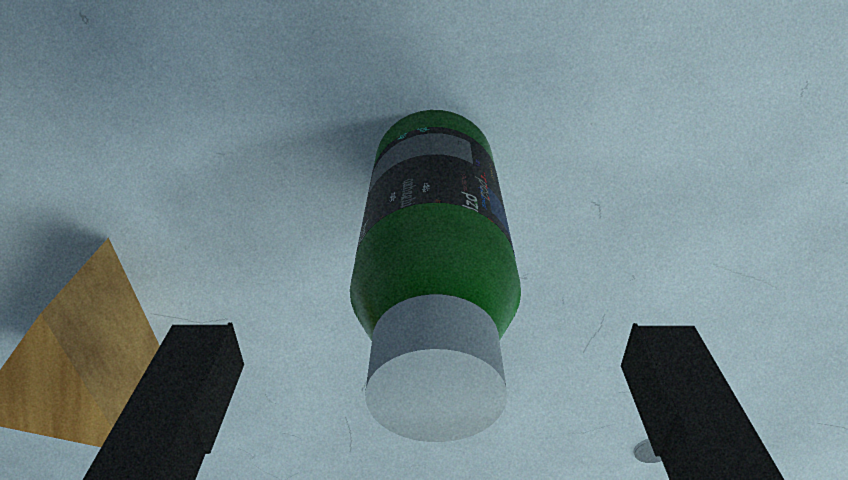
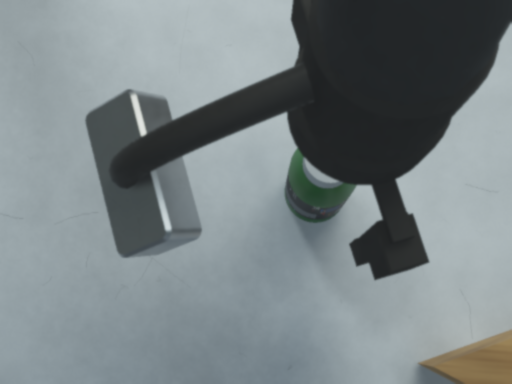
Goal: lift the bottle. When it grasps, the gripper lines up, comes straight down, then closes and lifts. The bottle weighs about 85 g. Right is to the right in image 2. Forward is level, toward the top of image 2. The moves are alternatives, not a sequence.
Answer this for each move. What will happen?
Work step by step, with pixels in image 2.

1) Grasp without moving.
Open fingertips: [312, 92] and [360, 240]
Their height above the table: 81 mm
Way in: clear.
The fingers overlap it by 20 mm from their tips.
Width at the pads: 30 mm
Once gripped, the pads press on it about 25° from head-on.
Weight: about 85 g
Center of mass: [320, 179], 6 mm horizontally from the middle of where it's gripped
The pads can hold that.
Answer: It's held firmly, and lifts cleanly.

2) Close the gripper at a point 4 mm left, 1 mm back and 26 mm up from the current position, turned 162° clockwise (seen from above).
Open fingertips: [285, 88] and [384, 223]
Their height above the table: 107 mm
Way in: clear.
Between the pads: nothing. They close 5 mm short of it.
Answer: The fingers miss it, and close on air.

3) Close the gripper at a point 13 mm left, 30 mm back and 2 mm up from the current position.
Open fingertips: [290, 141] and [338, 294]
Their height above the table: 83 mm
Way in: clear.
The fingers overlap it by 18 mm from their tips.
They only catch its edge, so the first finger pushes it aside.
Answer: A finger catches its edge, and pushes it aside.

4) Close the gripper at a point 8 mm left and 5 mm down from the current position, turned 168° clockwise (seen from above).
Open fingertips: [283, 100] and [359, 235]
Their height above the table: 76 mm
Way in: clear.
The fingers overlap it by 26 mm from their tips.
Width at the pads: 35 mm
Once gripped, the pads press on it about 25° from head-on.
Weight: about 85 g
Center of mass: [320, 179], 2 mm horizontally from the middle of where it's gripped
The pads can hold that.
Answer: It's held firmly, and lifts cleanly.

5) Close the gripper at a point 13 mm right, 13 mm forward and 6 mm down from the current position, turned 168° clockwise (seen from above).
Open fingertips: [319, 80] and [396, 213]
Their height above the table: 75 mm
Way in: clear.
The fingers overlap it by 5 mm from their tips.
They meet a corner or a slope.
That's too steep for friction to hold.
Answer: It slips out as the fingers close.

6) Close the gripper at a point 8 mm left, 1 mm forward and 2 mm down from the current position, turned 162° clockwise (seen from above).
Open fingertips: [276, 101] and [368, 227]
Their height above the table: 79 mm
Way in: clear.
The fingers overlap it by 23 mm from their tips.
Width at the pads: 32 mm
Once gripped, the pads press on it about 25° from head-on.
Weight: about 85 g
Center of mass: [320, 179], 1 mm horizontally from the middle of where it's gripped
The pads can hold that.
Answer: It's held firmly, and lifts cleanly.

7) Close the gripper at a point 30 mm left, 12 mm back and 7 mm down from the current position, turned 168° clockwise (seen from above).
Open fingertips: [246, 121] and [321, 257]
Their height above the table: 75 mm
Way in: clear.
Between the pads: nothing. They close 2 mm to the side of it.
Answer: The fingers miss it, and close on air.

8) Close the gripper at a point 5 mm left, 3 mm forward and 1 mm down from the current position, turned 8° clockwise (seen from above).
Open fingertips: [315, 84] and [340, 237]
Their height above the table: 81 mm
Way in: clear.
The fingers overlap it by 21 mm from their tips.
Width at the pads: 32 mm
Once gripped, the pads press on it about 25° from head-on.
Weight: about 85 g
Center of mass: [320, 179], 2 mm horizontally from the middle of where it's gripped
The pads can hold that.
Answer: It's held firmly, and lifts cleanly.
